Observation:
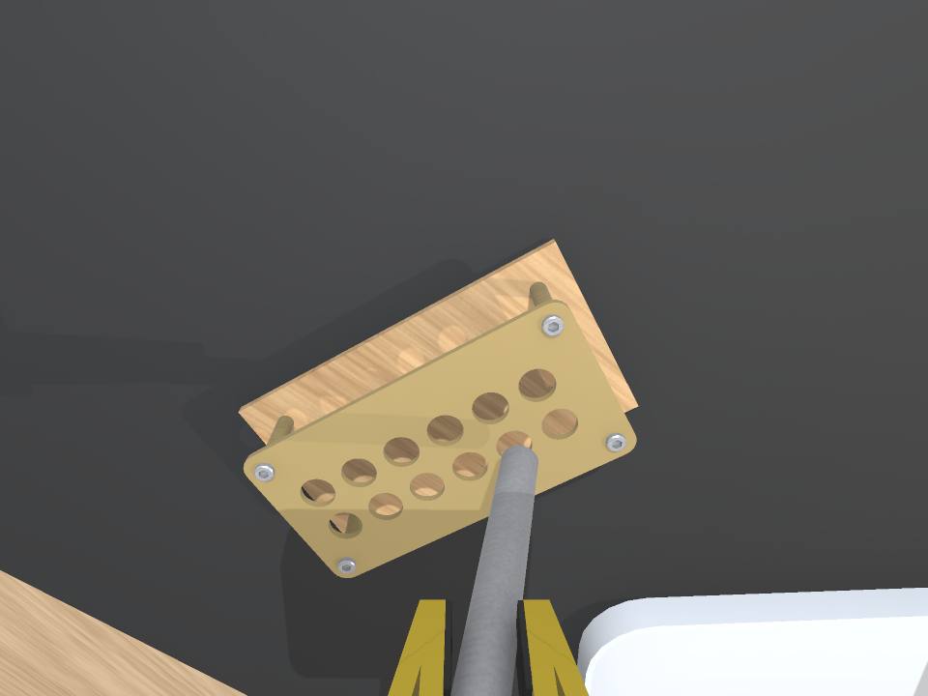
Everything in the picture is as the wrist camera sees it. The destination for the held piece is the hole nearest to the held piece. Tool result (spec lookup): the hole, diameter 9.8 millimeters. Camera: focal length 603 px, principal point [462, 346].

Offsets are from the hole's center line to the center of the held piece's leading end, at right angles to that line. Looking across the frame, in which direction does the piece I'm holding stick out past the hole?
To the right.
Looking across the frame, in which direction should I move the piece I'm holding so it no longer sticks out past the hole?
To the left.
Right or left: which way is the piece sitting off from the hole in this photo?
right
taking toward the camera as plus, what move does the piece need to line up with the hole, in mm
-3.0 mm
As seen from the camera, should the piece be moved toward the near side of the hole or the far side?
far
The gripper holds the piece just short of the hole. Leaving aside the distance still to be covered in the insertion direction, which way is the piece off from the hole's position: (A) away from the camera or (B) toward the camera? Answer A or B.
B
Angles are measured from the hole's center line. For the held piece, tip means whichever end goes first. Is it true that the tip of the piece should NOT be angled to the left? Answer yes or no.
no
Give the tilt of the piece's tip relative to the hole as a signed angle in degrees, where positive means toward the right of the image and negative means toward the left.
+12°
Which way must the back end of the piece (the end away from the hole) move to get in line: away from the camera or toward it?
Away from the camera
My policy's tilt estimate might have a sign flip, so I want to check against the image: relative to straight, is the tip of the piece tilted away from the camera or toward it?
The tip is tilted away from the camera.
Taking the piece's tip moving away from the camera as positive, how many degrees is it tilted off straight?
4°
